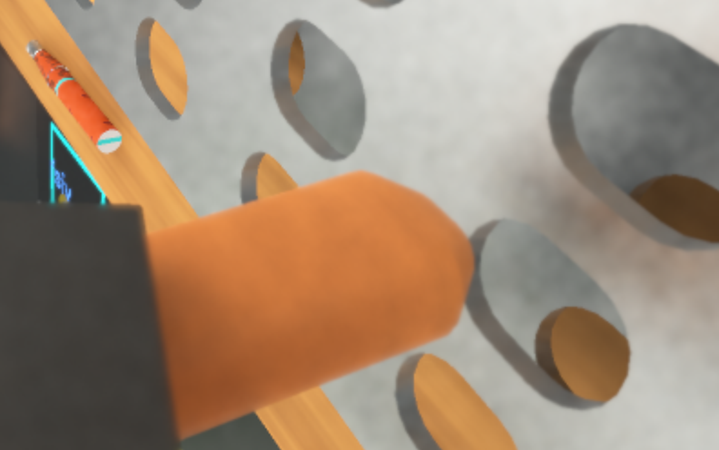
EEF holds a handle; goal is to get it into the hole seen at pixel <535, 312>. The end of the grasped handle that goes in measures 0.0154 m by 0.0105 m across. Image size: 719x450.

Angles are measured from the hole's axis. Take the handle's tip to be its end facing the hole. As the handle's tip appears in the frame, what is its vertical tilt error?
Tip tilted up
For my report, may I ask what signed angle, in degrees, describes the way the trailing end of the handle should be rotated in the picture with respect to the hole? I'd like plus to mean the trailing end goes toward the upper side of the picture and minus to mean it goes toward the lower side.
+3°
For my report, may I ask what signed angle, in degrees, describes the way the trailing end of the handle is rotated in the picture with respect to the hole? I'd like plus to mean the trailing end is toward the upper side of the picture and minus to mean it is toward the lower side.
-3°
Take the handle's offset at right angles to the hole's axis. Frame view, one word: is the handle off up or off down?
up
